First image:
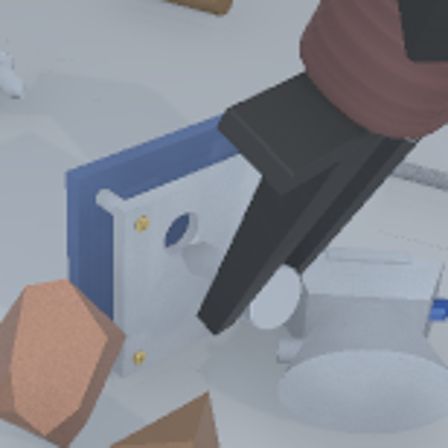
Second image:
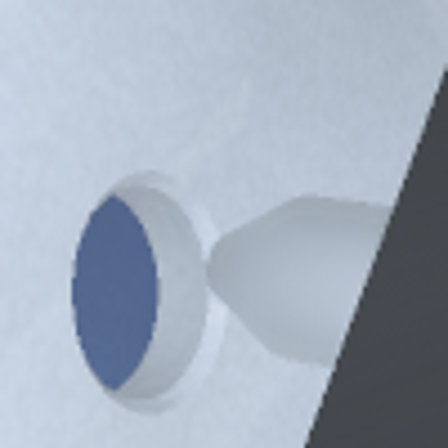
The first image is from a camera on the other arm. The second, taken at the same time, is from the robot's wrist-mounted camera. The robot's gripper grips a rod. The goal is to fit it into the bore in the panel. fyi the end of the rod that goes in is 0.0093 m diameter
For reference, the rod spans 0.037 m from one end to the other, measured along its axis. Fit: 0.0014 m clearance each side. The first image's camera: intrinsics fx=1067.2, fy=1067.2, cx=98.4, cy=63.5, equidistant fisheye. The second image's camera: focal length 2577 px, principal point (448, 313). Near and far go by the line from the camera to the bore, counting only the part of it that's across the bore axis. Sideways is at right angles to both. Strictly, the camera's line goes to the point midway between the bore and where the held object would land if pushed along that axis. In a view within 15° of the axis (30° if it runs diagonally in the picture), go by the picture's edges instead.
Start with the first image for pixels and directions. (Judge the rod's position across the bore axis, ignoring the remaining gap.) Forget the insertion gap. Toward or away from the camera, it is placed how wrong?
Too far away from the camera

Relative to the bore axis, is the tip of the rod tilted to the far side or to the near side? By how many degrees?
Far side, 7.7 deg

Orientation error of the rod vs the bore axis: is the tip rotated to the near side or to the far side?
Far side

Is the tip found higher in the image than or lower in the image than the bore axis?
Lower

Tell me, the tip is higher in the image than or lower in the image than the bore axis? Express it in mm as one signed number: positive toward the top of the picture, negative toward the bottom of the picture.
-3.2

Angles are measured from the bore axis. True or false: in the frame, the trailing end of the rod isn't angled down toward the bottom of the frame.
True

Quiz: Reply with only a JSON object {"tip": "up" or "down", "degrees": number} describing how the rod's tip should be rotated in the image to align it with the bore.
{"tip": "up", "degrees": 4.3}
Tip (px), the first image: (187, 251)
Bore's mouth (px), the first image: (183, 234)
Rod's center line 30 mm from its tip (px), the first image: (259, 289)
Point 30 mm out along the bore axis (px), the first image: (258, 285)
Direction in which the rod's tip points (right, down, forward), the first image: [-0.56, -0.20, 0.81]
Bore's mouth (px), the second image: (153, 292)
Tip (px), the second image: (229, 266)
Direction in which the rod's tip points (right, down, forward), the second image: [-0.78, -0.13, 0.61]
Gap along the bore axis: 2.9 mm
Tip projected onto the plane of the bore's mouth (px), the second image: (190, 266)
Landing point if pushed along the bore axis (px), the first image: (180, 246)

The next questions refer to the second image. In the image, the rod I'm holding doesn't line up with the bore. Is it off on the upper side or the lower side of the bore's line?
upper

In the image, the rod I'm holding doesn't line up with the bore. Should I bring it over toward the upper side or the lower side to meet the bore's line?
lower
